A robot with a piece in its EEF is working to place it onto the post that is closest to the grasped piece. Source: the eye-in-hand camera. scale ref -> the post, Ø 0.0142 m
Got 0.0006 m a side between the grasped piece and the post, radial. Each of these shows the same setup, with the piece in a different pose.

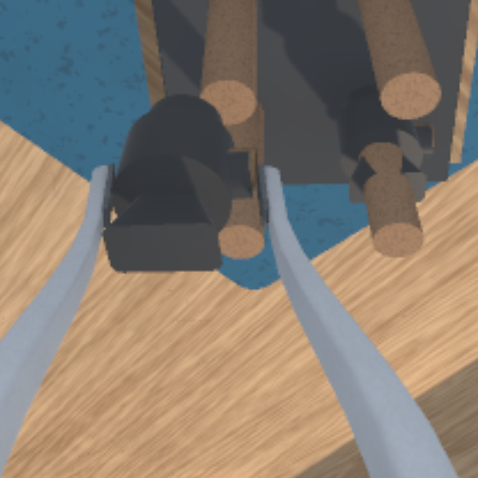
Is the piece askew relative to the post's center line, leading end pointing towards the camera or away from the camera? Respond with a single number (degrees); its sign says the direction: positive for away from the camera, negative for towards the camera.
+3

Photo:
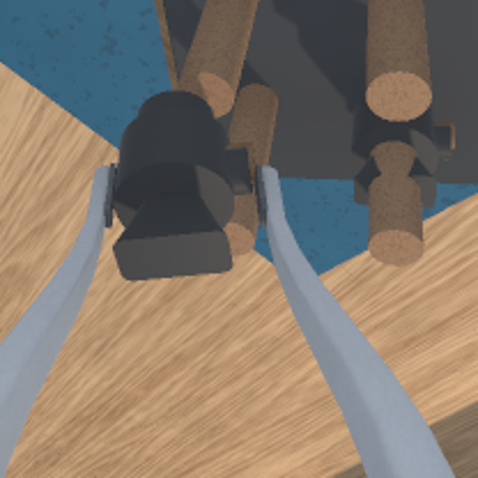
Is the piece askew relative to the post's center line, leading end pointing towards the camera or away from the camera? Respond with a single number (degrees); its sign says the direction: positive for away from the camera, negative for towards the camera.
+3

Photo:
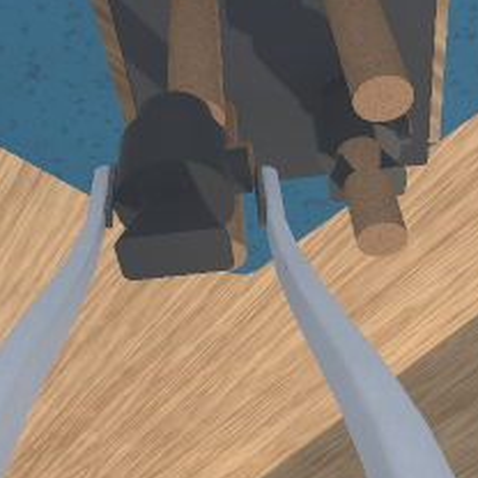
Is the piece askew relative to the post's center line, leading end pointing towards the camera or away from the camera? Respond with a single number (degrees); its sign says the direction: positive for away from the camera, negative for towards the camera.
+1

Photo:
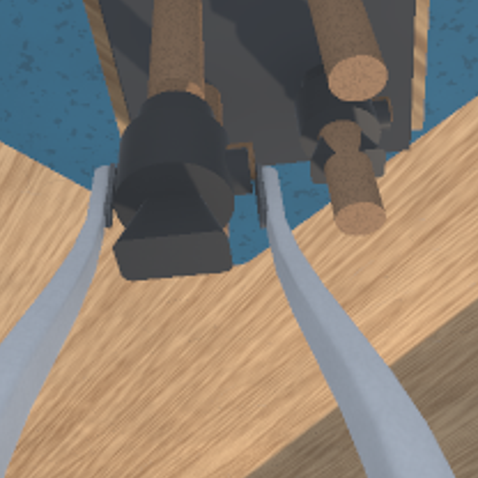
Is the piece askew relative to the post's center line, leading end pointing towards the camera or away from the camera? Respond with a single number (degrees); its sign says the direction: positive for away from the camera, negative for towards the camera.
0

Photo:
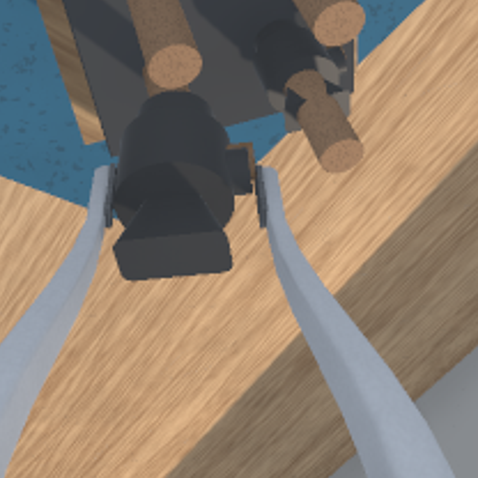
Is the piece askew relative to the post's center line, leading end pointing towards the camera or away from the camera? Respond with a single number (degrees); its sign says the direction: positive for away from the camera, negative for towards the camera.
+4

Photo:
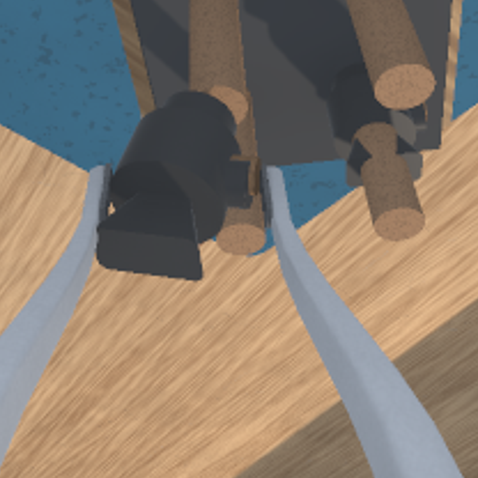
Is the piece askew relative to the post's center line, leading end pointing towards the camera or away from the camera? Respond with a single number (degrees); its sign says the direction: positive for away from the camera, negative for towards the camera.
+1
